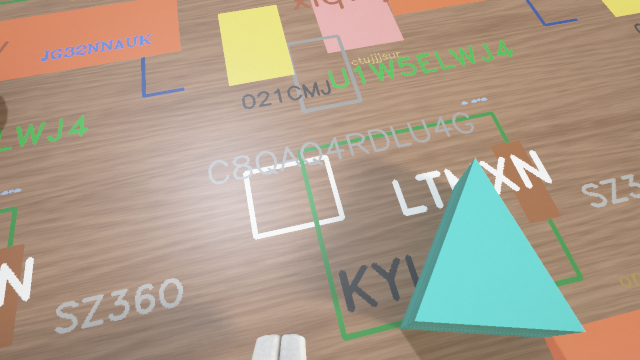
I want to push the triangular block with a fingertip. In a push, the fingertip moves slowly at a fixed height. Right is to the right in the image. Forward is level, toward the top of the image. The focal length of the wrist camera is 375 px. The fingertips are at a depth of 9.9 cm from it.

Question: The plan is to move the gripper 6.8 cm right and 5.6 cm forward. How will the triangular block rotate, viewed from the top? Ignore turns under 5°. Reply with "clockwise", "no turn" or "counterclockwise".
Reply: clockwise
